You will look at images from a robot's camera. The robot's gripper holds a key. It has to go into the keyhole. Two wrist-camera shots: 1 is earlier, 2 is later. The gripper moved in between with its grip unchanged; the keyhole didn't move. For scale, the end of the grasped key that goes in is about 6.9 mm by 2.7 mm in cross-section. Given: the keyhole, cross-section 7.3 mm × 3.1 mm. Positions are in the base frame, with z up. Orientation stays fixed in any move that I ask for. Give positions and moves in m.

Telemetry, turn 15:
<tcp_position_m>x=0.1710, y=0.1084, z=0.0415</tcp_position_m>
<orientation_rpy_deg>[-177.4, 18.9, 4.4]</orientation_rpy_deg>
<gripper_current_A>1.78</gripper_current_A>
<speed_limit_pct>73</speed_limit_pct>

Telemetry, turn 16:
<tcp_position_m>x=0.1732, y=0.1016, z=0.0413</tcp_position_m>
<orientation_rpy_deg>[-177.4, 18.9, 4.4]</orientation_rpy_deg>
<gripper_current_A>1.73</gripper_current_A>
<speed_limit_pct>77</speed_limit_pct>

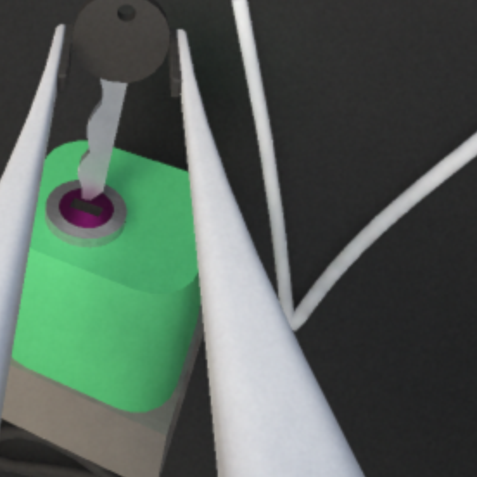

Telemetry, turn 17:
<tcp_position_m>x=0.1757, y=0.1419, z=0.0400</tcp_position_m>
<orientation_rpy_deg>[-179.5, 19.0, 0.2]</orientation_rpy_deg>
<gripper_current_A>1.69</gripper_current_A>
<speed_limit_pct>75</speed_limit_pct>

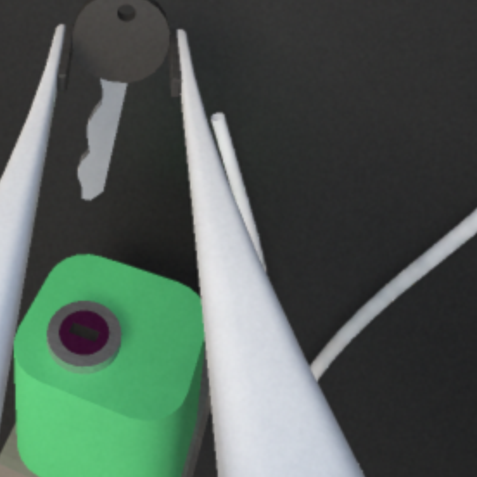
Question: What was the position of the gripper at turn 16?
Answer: x=0.1732, y=0.1016, z=0.0413
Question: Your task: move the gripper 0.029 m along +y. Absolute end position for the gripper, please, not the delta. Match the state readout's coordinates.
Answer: x=0.1757, y=0.1709, z=0.0400
